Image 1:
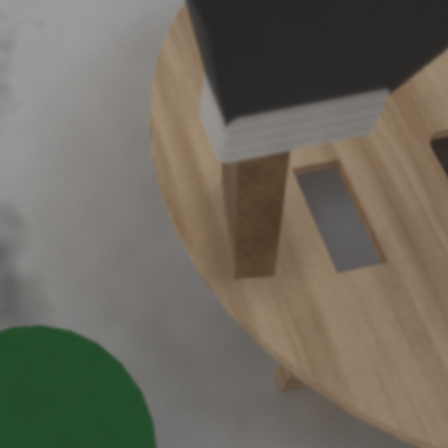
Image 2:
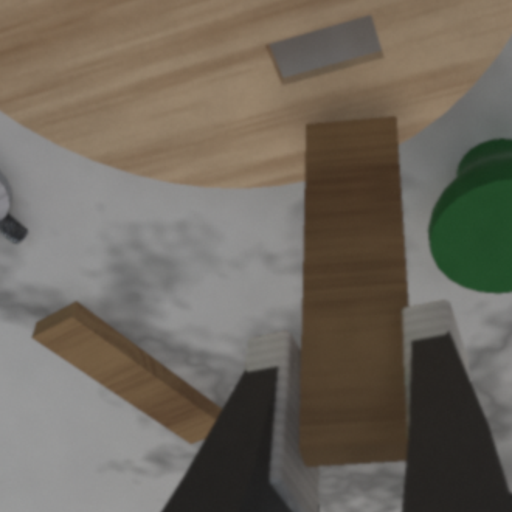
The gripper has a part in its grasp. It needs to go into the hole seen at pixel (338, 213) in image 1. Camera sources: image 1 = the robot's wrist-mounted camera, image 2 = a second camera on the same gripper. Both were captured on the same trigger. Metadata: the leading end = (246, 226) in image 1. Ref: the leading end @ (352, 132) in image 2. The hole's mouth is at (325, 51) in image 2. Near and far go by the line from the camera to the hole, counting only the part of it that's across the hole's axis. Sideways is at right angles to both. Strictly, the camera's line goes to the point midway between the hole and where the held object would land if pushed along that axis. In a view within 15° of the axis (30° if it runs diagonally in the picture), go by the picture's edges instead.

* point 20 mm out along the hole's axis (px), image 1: (371, 139)
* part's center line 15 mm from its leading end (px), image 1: (249, 174)
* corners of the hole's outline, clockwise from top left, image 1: (291, 168), (339, 158), (388, 262), (337, 273)
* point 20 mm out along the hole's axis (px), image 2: (321, 125)
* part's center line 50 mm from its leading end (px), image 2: (358, 376)
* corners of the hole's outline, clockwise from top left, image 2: (265, 44), (371, 14), (384, 57), (282, 85)
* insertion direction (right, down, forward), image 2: [0.00, -0.79, 0.61]
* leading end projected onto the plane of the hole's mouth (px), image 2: (352, 123)
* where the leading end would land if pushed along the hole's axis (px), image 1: (244, 234)

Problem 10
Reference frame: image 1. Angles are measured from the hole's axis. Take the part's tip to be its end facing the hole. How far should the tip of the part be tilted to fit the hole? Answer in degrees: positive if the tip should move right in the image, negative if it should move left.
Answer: -5°

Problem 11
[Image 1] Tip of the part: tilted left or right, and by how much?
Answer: Right by 5°

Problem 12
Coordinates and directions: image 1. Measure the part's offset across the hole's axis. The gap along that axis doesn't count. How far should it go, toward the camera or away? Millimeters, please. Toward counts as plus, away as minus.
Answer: -9 mm

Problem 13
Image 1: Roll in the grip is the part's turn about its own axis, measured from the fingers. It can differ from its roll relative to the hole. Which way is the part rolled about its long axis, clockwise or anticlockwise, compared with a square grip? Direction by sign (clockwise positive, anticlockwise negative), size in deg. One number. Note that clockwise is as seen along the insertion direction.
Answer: 11

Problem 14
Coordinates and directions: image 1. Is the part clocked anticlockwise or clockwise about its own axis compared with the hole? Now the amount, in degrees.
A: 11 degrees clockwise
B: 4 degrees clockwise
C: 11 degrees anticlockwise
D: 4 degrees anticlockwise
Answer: A

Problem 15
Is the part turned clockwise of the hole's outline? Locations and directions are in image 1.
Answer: Yes.

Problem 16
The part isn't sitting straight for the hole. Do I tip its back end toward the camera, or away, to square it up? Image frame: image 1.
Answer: Away

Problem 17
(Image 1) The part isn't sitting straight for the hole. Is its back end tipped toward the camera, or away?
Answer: Toward

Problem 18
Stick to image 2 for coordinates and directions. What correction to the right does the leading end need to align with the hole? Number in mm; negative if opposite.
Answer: -5
